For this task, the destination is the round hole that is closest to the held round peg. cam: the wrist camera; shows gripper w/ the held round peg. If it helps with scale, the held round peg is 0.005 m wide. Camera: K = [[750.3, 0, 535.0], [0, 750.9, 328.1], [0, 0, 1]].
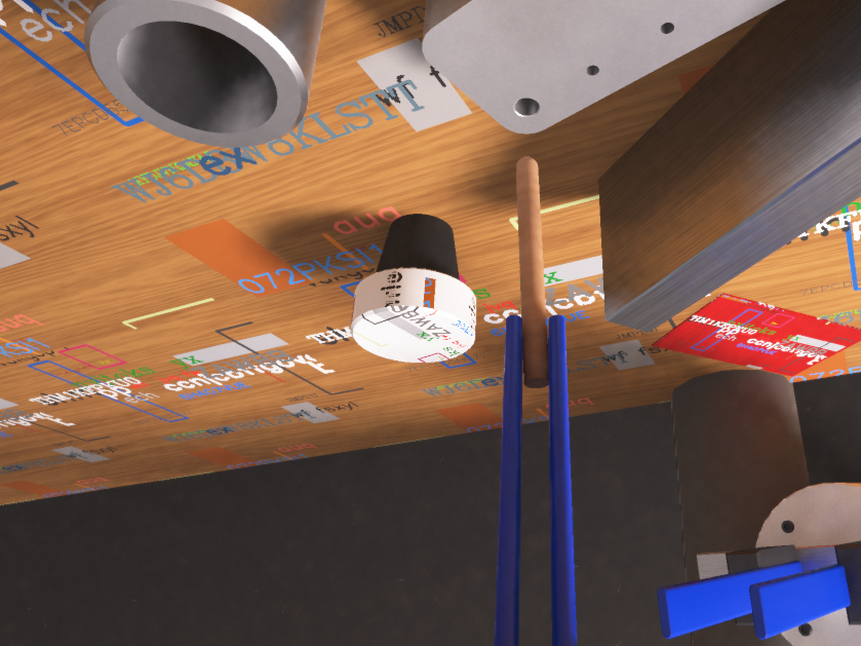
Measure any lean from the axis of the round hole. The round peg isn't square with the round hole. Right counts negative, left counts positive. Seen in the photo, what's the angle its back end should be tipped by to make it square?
2°

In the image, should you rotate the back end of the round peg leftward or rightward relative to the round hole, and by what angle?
Leftward, 2°

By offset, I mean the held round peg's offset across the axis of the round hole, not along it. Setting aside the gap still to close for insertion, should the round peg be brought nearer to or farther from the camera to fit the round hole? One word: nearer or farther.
farther

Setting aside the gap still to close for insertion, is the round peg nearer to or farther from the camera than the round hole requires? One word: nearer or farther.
nearer
